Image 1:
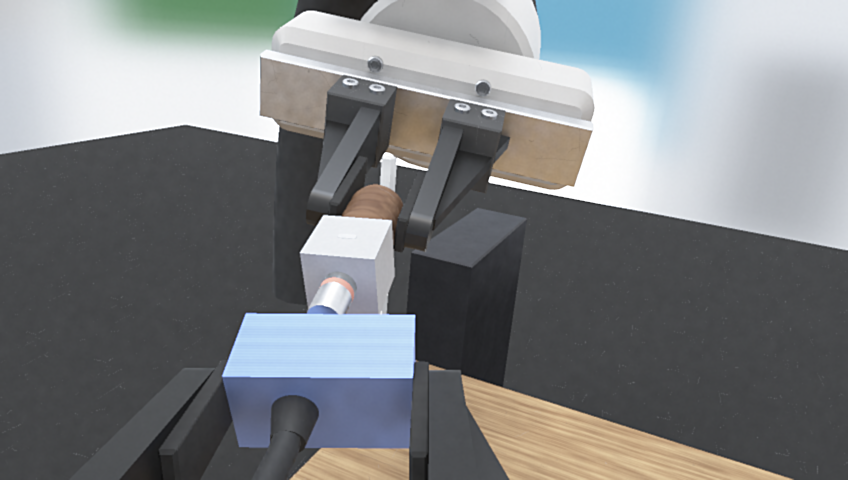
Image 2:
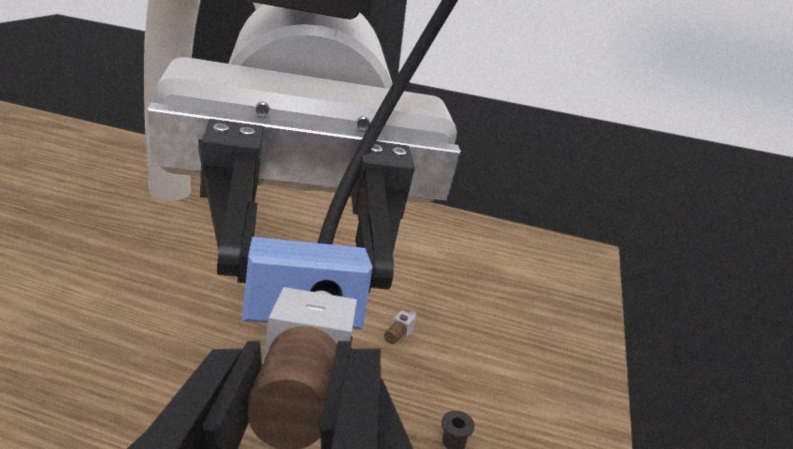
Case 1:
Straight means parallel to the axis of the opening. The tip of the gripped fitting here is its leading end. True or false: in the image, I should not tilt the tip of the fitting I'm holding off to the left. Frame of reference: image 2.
False
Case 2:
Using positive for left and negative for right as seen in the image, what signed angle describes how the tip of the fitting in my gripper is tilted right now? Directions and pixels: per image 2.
-9.6°
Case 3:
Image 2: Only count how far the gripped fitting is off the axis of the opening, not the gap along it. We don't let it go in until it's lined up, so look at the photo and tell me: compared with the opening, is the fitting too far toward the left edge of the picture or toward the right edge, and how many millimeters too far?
Toward the left edge, 1.3 mm
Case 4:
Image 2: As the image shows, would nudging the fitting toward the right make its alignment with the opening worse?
No
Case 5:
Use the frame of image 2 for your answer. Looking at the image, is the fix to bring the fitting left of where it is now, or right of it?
The fix is to bring it right.
